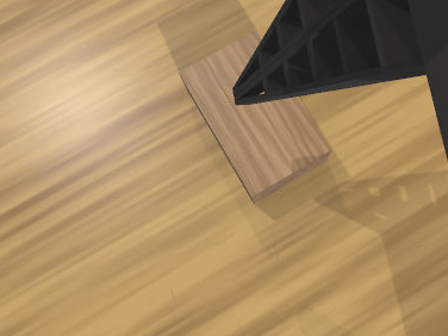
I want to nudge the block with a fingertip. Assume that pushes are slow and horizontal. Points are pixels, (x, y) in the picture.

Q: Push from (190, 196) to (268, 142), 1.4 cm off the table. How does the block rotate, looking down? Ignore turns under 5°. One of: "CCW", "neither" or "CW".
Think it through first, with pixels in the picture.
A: In the picture, it goes mostly right.
The center of mass is at (255, 117).
The push's line passes below the center of mass.
Pushing right, below the center of mass, turns it counterclockwise.
Answer: CCW
